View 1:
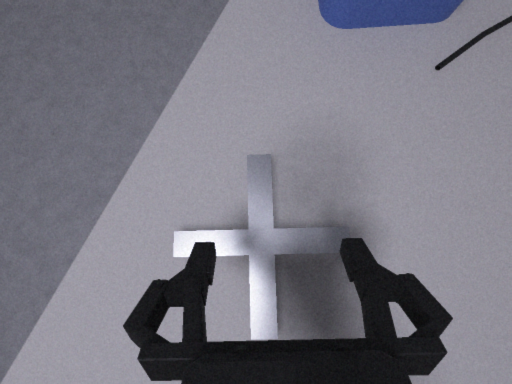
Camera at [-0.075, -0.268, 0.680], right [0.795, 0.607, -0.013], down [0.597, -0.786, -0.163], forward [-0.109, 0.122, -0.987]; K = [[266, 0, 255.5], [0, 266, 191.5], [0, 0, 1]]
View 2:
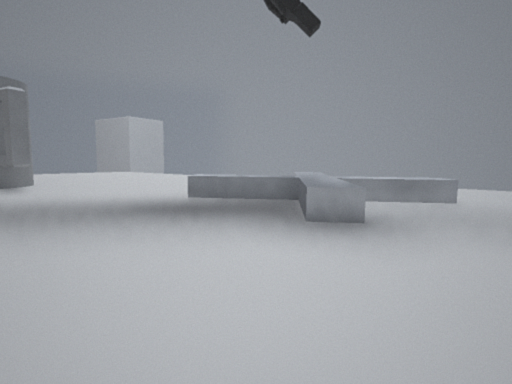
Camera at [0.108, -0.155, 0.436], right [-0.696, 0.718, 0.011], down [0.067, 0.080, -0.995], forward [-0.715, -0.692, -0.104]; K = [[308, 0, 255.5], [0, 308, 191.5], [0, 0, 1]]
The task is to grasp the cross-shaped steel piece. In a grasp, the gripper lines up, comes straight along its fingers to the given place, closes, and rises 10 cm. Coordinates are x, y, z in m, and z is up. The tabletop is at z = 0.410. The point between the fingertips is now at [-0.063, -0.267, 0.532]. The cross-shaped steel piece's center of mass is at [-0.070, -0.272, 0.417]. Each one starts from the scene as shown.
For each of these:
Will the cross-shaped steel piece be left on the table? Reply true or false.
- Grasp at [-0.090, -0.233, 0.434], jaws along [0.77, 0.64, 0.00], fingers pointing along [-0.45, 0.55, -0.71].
true
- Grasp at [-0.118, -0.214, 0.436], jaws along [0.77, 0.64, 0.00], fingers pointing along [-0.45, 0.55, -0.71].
true
